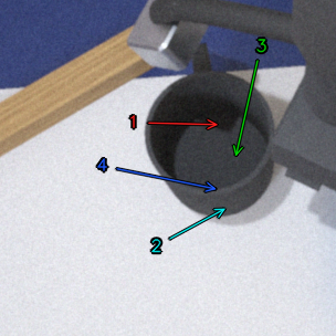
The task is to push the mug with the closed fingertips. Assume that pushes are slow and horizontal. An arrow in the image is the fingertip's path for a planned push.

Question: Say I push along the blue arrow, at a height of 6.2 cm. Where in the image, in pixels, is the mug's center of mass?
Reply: (214, 143)

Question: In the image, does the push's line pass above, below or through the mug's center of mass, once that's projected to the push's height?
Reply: Below it

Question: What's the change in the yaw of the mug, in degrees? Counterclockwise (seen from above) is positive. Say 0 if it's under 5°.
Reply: 40
